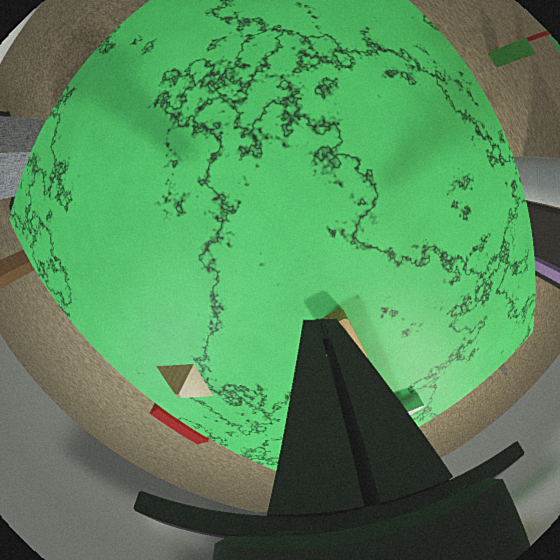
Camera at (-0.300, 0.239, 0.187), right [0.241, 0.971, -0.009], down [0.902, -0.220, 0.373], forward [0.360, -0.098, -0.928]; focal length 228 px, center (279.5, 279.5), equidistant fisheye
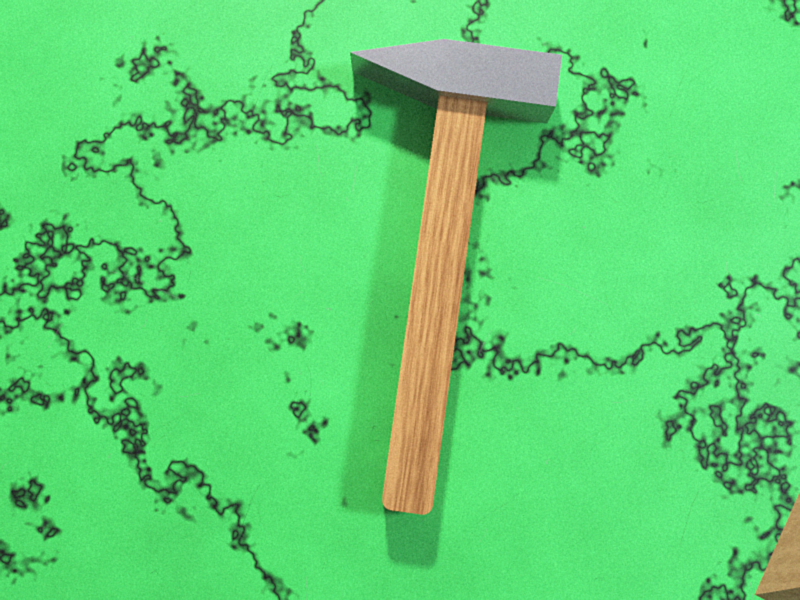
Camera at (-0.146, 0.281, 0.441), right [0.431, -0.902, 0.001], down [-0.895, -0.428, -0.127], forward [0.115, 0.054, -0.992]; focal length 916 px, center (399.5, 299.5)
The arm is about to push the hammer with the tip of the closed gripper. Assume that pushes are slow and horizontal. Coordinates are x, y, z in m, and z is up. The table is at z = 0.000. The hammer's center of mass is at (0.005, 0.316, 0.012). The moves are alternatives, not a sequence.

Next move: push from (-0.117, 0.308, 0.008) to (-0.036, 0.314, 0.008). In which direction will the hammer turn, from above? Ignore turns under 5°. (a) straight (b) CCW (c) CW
b

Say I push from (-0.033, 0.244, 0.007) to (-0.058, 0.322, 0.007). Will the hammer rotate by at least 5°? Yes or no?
Yes

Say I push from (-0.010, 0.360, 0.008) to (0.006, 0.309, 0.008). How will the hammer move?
It slides along with almost no turn.
